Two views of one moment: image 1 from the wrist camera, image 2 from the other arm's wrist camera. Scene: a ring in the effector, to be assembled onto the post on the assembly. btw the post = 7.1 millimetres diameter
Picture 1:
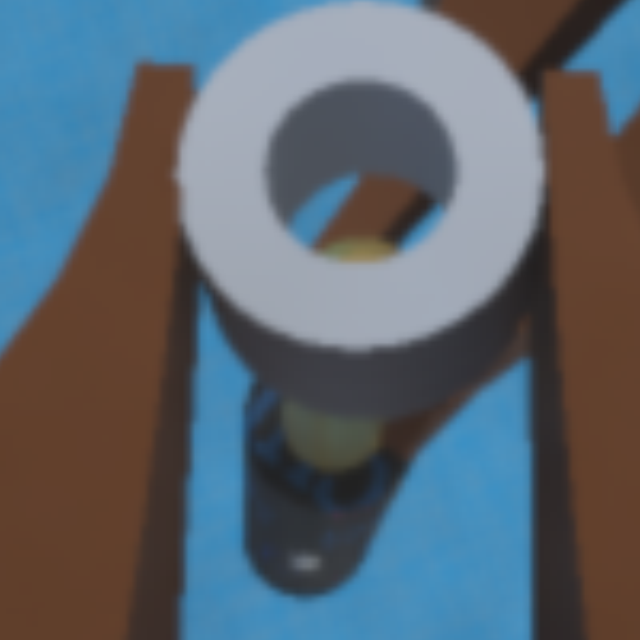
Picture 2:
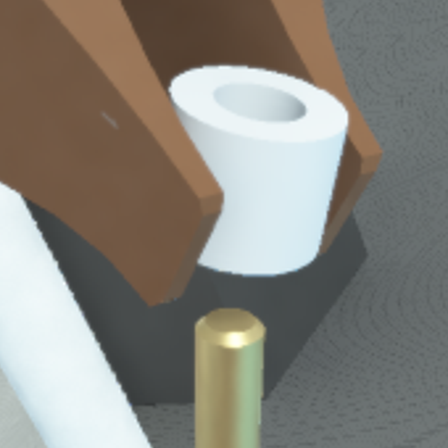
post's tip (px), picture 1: (362, 303)
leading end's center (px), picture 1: (370, 257)
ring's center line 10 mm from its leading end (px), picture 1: (363, 192)
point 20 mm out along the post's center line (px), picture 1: (380, 229)
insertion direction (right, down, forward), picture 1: [-0.09, 0.29, 0.95]
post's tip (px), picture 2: (230, 320)
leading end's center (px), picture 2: (236, 233)
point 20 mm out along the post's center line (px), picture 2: (235, 127)
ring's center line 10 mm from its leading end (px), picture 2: (254, 135)
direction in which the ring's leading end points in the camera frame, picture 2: [-0.16, 0.76, 0.63]
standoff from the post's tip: 9.8 mm
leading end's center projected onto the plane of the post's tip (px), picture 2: (233, 322)
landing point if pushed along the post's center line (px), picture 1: (362, 292)
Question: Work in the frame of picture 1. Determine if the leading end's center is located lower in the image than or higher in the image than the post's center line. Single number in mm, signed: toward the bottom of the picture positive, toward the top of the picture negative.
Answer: -0.6
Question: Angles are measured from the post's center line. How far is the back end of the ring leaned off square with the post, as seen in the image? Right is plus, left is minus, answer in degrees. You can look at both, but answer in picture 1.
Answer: -5°
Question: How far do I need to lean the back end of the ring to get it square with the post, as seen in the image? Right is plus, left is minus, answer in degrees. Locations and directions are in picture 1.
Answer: 5°
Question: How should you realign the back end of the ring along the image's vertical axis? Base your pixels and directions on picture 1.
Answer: Tilt it down
